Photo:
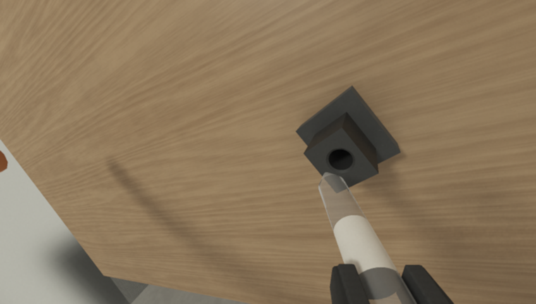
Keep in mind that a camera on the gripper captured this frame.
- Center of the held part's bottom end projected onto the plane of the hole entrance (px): (331, 158)

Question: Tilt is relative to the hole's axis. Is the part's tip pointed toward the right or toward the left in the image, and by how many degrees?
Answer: Toward the left, 20°

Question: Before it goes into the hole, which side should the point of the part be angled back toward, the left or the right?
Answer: It should be angled back toward the right.
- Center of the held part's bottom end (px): (326, 174)
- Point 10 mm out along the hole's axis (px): (338, 166)
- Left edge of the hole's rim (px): (328, 157)
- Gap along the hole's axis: 28 mm
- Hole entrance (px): (340, 160)

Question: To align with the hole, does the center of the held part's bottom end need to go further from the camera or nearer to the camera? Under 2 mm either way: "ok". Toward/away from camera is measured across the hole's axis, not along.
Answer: ok
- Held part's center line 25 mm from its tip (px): (335, 194)

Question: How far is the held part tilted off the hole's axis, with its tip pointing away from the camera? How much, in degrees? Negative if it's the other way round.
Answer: 5

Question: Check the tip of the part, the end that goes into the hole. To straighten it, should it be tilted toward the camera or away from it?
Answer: Toward the camera
